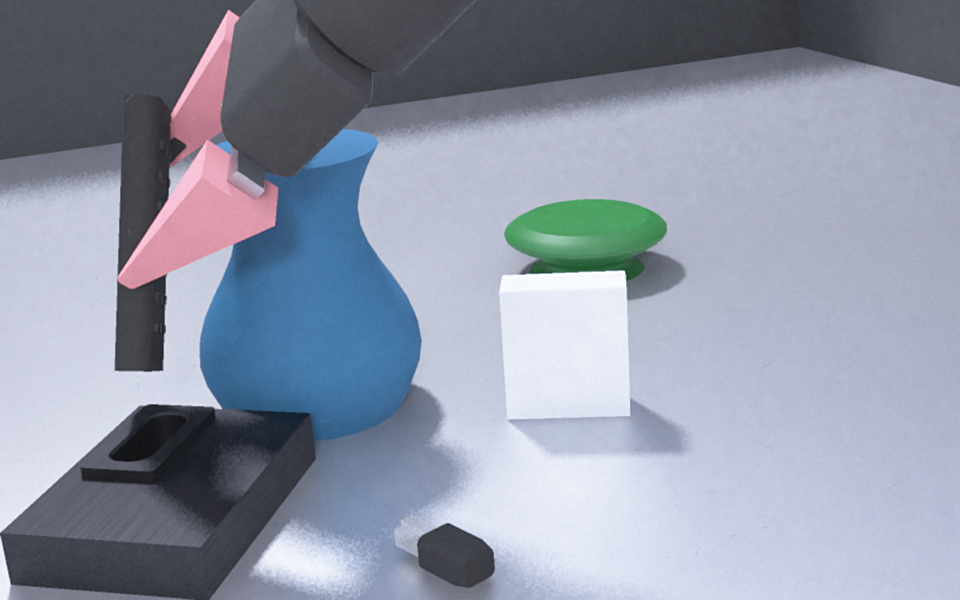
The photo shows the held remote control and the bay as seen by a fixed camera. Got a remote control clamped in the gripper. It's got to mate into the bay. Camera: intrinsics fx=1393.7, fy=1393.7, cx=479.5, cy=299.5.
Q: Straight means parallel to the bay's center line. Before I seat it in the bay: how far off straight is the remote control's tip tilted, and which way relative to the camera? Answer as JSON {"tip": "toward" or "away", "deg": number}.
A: {"tip": "toward", "deg": 21}
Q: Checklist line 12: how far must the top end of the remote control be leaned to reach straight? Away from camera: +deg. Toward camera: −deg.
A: -21°
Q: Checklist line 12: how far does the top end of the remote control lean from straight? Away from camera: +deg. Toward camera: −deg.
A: 21°
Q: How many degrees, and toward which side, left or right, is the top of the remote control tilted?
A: 11 degrees, right
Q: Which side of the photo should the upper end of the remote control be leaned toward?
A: The left.
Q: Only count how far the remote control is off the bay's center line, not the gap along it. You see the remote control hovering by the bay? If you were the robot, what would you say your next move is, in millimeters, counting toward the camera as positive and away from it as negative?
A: +21 mm
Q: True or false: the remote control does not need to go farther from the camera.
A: True
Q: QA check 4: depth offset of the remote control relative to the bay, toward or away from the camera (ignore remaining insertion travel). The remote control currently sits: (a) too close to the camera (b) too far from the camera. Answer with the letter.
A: b
